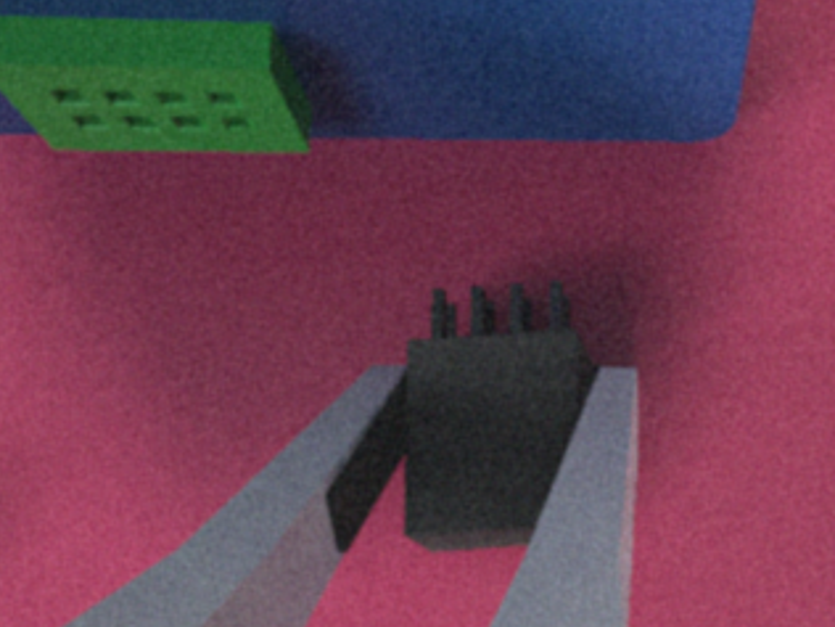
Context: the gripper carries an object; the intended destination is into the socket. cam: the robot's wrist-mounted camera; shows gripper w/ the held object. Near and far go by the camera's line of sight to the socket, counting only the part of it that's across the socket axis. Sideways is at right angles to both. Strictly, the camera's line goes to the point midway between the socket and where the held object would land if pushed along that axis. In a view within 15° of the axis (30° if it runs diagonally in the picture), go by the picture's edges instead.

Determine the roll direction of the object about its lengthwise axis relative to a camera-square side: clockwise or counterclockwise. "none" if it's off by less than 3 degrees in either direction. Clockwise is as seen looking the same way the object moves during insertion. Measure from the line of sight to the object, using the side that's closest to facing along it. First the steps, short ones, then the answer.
Across its leading end, its midline runs from (438, 297) to (565, 289)
Square to the camera, that would run from (436, 292) to (566, 295)
So it's rolled about 13° counterclockwise
So: Counterclockwise
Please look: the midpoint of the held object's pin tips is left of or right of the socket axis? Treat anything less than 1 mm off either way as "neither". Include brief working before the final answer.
Leading end at (502, 293), socket at (156, 111)
Gap along the axis ≈ 10.6 mm
Pushed straight in, it lands at (502, 221)
Its miss has a component of 346.1 px right
Scale that way ≈ 8.83 px/mm
Offset = 346.1 / 8.83 = 39.2 mm
So: Right
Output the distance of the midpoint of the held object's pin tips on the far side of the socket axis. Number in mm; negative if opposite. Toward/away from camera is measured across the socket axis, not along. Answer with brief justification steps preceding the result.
Leading end at (502, 293), socket at (156, 111)
Gap along the axis ≈ 10.6 mm
Pushed straight in, it lands at (502, 221)
Its miss has a component of 72.9 px farther from the camera
Scale that way ≈ 3.79 px/mm
Offset = 72.9 / 3.79 = 19.2 mm
So: 19.2
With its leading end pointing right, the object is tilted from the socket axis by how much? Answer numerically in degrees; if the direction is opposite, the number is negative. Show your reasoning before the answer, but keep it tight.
Leading end at (502, 293)
30 mm back along its center line: (503, 514)
If it were straight, that would be at (503, 514)
The difference has a component of 0.0 px right
At about 8.13 px/mm, that's 0.0 / 8.13 = 0.0 mm
Its rear end leans asin(0.0 / 30) = 0° that way
So: 0
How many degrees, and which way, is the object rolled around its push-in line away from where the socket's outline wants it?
8° counterclockwise.
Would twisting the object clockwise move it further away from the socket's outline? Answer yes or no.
No
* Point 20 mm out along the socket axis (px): (142, 281)
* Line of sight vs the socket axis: 61 degrees
